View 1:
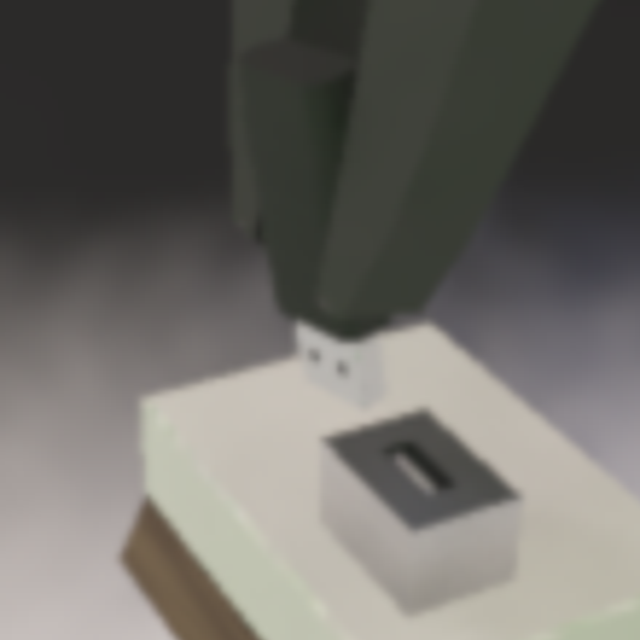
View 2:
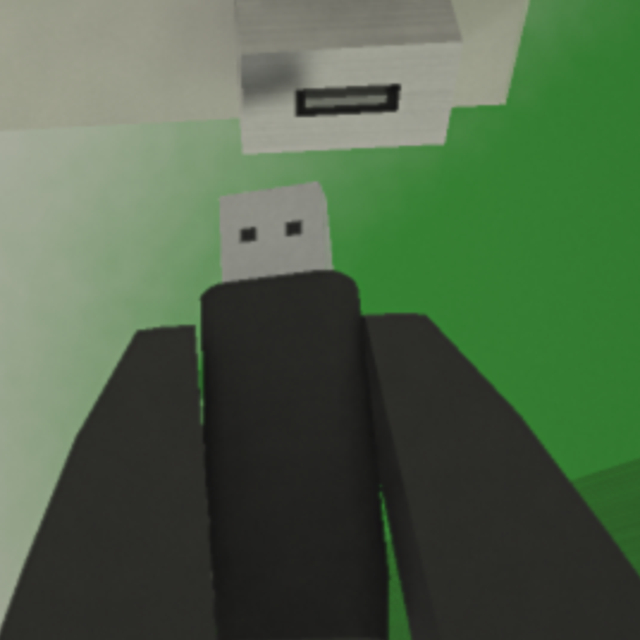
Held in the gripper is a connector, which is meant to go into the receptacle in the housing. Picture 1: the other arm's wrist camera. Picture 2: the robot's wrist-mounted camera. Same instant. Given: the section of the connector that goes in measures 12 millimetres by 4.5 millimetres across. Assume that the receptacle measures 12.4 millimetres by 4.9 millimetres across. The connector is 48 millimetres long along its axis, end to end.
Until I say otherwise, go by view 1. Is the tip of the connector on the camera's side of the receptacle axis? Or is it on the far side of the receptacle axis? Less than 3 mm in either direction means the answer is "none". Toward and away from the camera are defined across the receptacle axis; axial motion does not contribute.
far side

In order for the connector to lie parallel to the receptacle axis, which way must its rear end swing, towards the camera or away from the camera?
away

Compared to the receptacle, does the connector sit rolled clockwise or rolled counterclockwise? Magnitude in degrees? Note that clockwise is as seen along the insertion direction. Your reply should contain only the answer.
14° counterclockwise

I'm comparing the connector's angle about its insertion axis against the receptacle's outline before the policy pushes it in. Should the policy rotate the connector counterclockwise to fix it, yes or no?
No.

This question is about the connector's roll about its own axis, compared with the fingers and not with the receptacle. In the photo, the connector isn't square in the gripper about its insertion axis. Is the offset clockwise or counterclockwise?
Counterclockwise

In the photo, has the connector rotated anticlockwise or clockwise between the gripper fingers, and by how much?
It has rotated 15° anticlockwise between the fingers.

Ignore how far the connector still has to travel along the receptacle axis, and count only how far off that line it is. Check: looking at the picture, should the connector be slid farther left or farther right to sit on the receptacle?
Farther right

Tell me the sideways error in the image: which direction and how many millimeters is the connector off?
Left, 10.3 mm

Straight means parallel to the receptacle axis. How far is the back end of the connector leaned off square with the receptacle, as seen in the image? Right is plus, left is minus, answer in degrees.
-9°

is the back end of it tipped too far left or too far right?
left
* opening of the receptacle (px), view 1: (419, 466)
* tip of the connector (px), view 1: (346, 388)
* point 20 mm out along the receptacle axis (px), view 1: (426, 338)
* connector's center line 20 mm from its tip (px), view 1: (325, 262)
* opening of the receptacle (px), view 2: (347, 100)
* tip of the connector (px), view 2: (272, 196)
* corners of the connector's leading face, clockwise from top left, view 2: (218, 195), (319, 180), (326, 197), (228, 212)
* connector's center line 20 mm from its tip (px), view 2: (283, 358)
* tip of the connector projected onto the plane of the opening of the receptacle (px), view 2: (266, 140)
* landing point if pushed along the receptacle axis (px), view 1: (345, 444)
